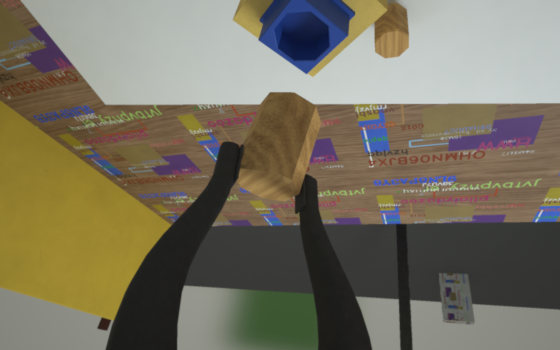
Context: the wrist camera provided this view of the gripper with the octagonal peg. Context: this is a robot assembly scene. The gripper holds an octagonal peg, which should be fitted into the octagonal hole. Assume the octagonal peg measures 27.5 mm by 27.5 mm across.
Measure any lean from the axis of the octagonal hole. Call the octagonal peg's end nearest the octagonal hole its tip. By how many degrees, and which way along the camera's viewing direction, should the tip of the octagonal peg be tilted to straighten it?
6° away from the camera
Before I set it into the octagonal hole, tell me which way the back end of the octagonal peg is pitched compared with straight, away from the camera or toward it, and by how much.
Away from the camera by 6°
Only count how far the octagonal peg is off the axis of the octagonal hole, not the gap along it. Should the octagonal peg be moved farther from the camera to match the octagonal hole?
No
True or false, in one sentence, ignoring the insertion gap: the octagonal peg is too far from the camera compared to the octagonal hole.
True, it is too far from the camera.
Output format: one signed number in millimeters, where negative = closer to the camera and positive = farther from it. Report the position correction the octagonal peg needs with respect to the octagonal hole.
-6.5
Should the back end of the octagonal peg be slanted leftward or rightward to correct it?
It should be slanted rightward.
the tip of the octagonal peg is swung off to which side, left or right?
right
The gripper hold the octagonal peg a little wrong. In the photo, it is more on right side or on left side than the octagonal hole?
Right side
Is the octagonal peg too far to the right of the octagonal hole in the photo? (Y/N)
Y
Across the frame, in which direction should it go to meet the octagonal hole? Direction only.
left
